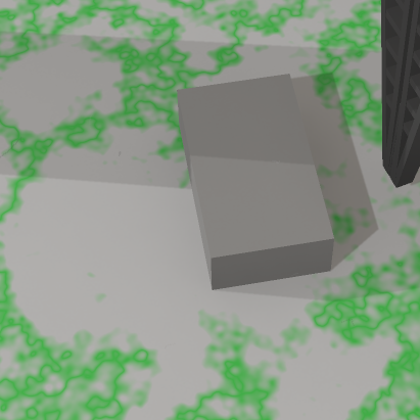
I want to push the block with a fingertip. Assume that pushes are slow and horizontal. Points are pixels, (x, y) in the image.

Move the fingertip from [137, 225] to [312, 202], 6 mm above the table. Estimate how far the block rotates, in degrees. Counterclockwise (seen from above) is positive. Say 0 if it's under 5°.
46
